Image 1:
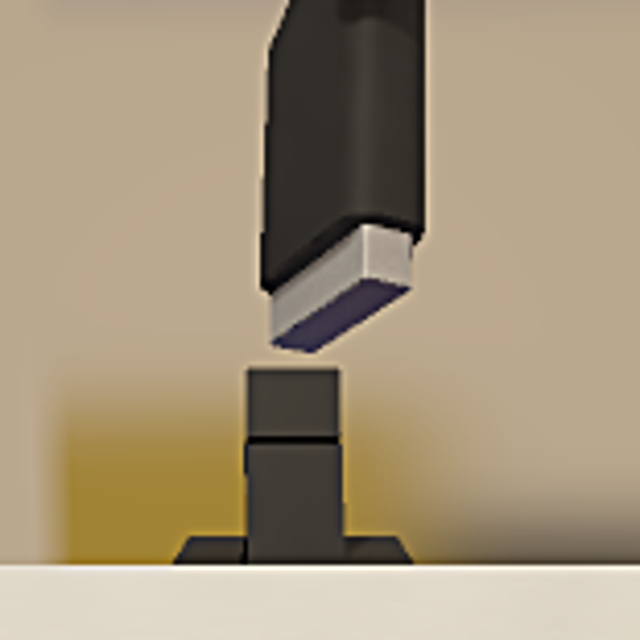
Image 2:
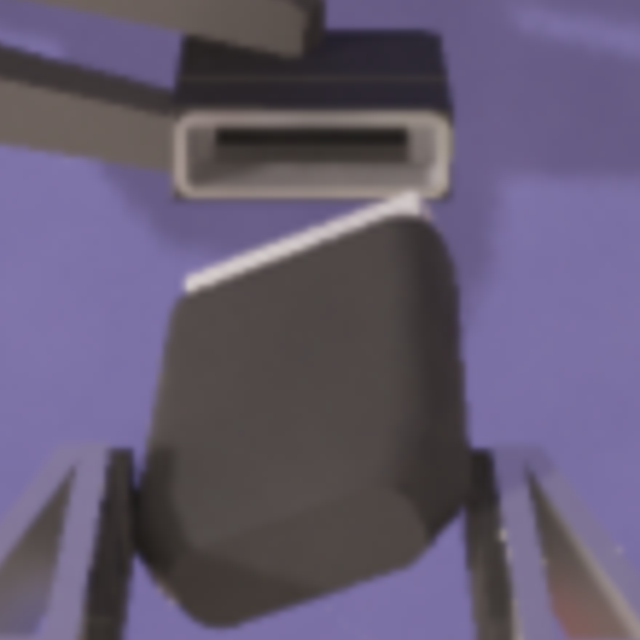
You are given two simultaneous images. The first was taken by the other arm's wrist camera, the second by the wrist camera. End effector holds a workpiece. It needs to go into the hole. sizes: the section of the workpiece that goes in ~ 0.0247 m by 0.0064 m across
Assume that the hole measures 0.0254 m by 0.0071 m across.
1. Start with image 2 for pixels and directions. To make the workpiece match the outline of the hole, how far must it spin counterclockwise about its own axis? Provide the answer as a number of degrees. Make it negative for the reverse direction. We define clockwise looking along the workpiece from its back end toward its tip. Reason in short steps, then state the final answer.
Across its tip, its midline runs from [197, 304] to [432, 215]
Matched to the hole, that would run from [185, 258] to [442, 263]
So it's rolled about 24° counterclockwise
Answer: -24
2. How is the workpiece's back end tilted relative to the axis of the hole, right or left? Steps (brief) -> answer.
Tip at [313, 260]
30 mm back along its center line: [303, 439]
If it were straight, that would be at [314, 425]
The difference has a component of 11.1 px left
At about 12.11 px/mm, that's 11.1 / 12.11 = 0.9 mm
Its back end leans asin(0.9 / 30) = 2° that way, so its tip points right
Answer: Left
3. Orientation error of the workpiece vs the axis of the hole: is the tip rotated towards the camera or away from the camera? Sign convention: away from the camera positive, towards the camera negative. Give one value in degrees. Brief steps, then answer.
If it were straight, the workpiece would be seen about 27° from end-on
It's seen about 29° from end-on
Its back end leans 29 - 27 = 2° away from the camera, so its tip points towards the camera
Answer: -2
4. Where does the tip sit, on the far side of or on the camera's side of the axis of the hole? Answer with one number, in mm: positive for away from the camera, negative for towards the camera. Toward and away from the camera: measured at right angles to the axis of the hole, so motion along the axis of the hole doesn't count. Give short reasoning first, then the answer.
Image 2: tip at [313, 260], hole at [311, 156]
Image 1: tip at [336, 319], hole at [288, 411]
Let g be the gap along the axis, d the offset away from image 2's camera, and s the offset to the right in image 2
s ≈ 0.1 mm
In image 2 it looks 10.0 mm out along the axis: 0.4 g + 0.91 d = 10.0
In image 1 it looks 10.6 mm out along the axis: 0.94 g - 0.02 d - 0.33 s = 10.6
Solving: g = 11.4 mm, d = 6.0 mm
Answer: 6.0
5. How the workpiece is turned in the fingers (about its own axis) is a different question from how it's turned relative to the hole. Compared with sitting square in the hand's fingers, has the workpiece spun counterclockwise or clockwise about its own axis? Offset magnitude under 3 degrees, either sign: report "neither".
Counterclockwise
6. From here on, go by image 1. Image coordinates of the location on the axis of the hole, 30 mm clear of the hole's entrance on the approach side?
[284, 176]
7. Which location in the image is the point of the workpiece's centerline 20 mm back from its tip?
[340, 164]
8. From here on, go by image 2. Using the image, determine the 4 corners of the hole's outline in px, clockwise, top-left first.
[184, 123], [439, 124], [437, 189], [185, 188]
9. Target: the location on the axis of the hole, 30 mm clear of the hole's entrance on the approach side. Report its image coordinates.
[312, 296]
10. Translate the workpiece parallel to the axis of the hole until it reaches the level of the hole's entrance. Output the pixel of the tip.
[313, 209]
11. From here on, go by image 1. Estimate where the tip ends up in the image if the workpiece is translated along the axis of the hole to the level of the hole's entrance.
[339, 411]
